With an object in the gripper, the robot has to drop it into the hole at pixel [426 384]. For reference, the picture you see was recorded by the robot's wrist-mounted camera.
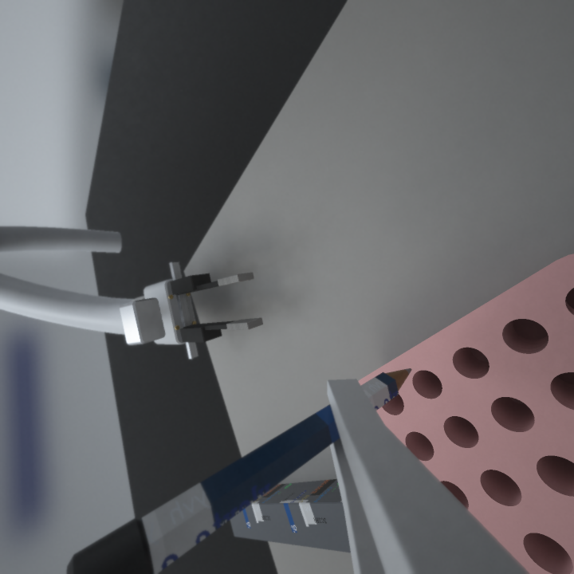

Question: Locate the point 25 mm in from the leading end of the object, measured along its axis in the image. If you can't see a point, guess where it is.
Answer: (378, 390)
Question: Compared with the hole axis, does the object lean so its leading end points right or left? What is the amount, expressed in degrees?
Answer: 5° right
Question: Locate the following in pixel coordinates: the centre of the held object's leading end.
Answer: (410, 369)
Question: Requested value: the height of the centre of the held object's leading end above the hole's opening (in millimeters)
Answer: 15.3
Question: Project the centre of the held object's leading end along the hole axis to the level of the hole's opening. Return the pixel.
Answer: (423, 361)
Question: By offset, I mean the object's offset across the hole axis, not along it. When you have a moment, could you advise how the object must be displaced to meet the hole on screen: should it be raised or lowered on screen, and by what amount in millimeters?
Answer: Lowered, 10.5 mm
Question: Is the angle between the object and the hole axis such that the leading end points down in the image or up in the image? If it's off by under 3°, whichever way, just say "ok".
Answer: up
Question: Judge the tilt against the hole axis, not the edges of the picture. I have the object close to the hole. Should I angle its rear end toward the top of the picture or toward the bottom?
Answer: Top
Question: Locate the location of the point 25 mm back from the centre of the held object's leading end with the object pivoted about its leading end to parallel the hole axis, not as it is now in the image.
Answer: (384, 385)
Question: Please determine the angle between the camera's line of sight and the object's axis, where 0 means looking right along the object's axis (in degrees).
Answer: 35
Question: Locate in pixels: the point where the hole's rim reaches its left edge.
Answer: (412, 380)
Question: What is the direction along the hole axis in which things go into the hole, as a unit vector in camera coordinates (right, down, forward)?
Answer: [0.71, -0.03, 0.70]
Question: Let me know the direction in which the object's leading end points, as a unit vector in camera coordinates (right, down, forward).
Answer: [0.77, -0.14, 0.62]
